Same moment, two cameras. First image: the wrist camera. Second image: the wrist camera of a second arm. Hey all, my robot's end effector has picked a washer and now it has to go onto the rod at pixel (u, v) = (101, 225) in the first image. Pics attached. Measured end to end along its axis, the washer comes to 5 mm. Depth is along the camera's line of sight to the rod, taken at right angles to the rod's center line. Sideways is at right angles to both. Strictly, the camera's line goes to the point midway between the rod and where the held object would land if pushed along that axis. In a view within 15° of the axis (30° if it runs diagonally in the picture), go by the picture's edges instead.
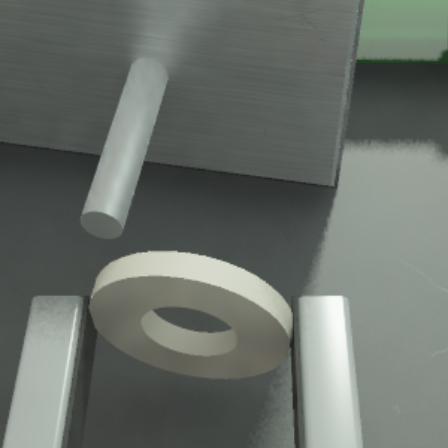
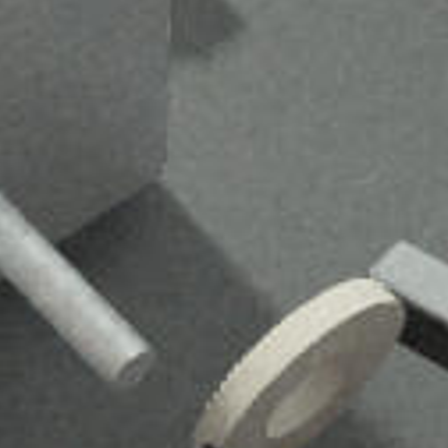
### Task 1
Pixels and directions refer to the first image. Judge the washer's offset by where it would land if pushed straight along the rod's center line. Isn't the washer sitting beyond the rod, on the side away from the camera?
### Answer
Yes

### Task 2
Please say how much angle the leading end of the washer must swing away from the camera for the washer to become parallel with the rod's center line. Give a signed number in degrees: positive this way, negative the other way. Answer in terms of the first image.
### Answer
2.6

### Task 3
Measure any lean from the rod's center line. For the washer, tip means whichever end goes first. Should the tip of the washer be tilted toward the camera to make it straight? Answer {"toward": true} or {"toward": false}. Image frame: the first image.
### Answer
{"toward": false}

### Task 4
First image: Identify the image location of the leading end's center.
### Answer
[194, 308]

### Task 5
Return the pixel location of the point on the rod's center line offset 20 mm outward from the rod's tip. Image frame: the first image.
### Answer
[70, 323]

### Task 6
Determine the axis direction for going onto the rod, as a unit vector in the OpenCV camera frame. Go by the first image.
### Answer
[0.15, -0.86, 0.49]

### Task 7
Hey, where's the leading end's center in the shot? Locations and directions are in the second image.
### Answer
[288, 370]

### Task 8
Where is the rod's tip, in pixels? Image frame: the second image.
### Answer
[134, 370]

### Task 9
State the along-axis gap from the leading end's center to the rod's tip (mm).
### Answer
11

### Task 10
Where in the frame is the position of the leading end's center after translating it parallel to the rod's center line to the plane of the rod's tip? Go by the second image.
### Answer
[235, 319]

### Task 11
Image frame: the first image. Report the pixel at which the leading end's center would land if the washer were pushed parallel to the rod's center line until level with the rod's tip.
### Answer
[206, 258]
